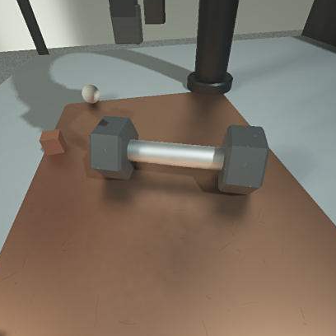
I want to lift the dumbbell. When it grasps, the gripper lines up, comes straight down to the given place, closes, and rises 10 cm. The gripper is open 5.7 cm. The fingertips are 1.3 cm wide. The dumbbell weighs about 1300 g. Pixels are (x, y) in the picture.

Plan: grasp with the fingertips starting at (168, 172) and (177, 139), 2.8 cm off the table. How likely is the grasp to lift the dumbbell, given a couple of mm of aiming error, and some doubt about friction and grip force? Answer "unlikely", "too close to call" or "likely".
likely
